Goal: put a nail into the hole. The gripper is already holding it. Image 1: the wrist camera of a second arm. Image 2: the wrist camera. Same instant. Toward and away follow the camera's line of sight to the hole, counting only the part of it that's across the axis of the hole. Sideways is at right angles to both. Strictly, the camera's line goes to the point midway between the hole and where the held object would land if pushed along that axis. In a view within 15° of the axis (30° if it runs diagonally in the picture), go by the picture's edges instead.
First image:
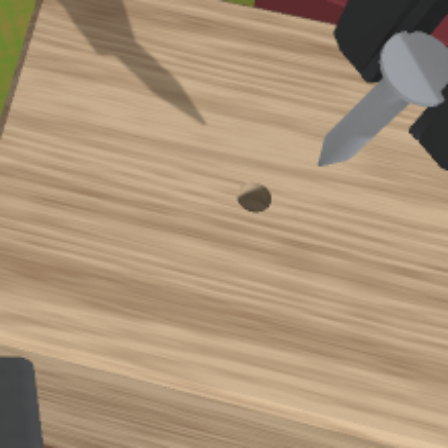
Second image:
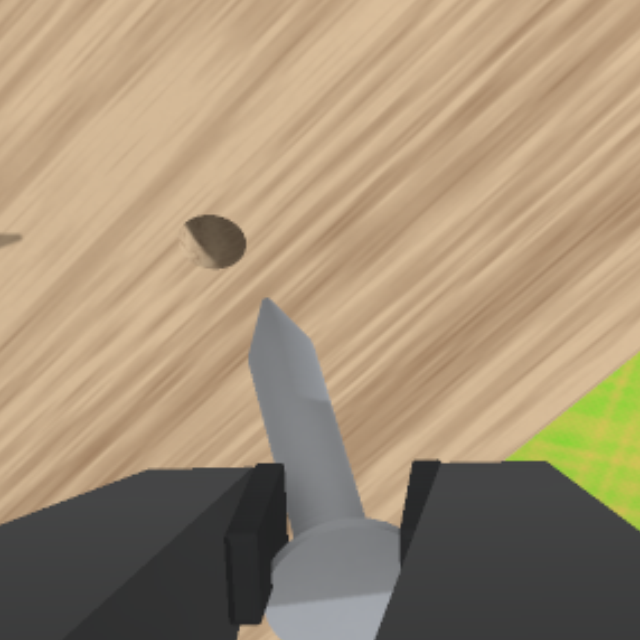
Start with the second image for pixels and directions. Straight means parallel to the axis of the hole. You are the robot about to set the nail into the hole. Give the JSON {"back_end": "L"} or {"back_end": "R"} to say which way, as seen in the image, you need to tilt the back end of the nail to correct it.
{"back_end": "L"}

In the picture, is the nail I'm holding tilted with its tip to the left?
Yes

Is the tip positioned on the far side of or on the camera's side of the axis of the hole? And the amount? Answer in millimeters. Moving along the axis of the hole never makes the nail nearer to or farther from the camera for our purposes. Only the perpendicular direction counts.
Camera's side, 7 mm

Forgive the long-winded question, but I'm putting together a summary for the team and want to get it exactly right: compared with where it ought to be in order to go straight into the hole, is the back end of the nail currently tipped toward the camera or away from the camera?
Toward

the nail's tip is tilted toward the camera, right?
no
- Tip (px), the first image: (320, 164)
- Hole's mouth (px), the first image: (254, 197)
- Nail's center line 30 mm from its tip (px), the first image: (397, 89)
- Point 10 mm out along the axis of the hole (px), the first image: (262, 167)
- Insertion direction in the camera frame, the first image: [0.01, 0.64, 0.77]
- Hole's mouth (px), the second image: (211, 242)
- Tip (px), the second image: (266, 301)
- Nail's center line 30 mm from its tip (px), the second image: (328, 524)
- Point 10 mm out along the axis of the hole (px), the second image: (201, 313)
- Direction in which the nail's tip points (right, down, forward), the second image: [-0.26, -0.60, 0.76]
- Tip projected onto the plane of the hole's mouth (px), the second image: (279, 187)
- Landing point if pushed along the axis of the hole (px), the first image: (303, 212)

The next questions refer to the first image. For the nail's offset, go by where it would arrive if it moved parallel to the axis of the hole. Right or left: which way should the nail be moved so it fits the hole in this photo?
left

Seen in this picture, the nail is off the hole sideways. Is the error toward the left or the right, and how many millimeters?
Toward the right, 9 mm
